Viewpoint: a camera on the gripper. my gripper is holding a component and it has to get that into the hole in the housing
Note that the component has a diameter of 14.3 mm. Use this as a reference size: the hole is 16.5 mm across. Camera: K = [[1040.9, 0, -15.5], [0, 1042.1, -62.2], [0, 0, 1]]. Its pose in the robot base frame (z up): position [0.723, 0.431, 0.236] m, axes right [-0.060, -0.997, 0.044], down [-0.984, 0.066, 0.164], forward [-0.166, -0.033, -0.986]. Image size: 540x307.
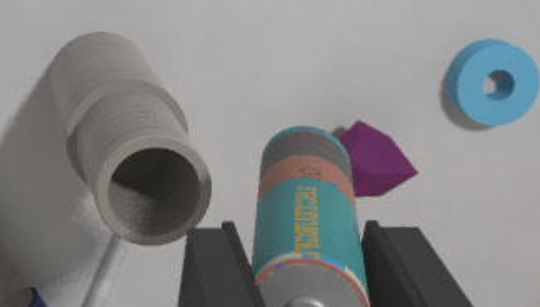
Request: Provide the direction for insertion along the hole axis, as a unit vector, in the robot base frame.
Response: [0.00, 0.00, -1.00]

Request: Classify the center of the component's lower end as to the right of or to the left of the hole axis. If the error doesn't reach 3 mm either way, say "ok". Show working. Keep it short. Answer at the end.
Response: Tip at [305, 166], hole at [154, 191]
Gap along the axis ≈ 9.8 mm
Pushed straight in, it lands at [285, 145]
Its miss has a component of 129.9 px right
Scale that way ≈ 5.62 px/mm
Offset = 129.9 / 5.62 = 23.1 mm
Answer: Right

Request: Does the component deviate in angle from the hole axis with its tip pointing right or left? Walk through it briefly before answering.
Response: Tip at [305, 166]
30 mm back along its center line: [306, 243]
If it were straight, that would be at [380, 248]
The difference has a component of 69.4 px left
At about 7.1 px/mm, that's 69.4 / 7.1 = 9.8 mm
Its tail end leans asin(9.8 / 30) = 19° that way, so its tip points right
Answer: Right

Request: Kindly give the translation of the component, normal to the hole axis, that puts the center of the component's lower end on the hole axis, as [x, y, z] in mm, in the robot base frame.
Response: [-6.8, 23.6, 0.0]

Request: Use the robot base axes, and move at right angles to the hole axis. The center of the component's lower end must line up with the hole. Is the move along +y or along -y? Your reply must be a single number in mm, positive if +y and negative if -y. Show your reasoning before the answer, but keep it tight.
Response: Move right ≈ -23.1 mm, along [-0.06, -1.00, 0.00]
Move toward the bottom of the picture ≈ 8.2 mm, along [-1.00, 0.06, 0.00]
y: -23.1 × -1.0 + 8.2 × 0.06 = 23.6 mm
Answer: +23.6

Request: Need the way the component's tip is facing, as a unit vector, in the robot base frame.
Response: [-0.03, -0.32, -0.95]

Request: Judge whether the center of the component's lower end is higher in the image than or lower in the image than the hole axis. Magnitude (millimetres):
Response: 8.2 mm higher

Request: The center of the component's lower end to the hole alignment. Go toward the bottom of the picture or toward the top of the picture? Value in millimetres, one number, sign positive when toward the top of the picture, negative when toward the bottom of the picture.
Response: -8.2

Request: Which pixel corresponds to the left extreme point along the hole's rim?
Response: [107, 192]

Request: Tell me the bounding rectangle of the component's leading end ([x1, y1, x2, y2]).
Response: [261, 125, 350, 207]

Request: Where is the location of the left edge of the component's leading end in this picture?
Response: [260, 161]

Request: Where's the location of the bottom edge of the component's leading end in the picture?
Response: [303, 207]

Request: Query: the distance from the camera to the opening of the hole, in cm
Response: 19.1 cm

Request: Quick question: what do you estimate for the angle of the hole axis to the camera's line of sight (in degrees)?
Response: 26

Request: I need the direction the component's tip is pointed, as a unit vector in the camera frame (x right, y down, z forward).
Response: [0.28, -0.15, 0.95]
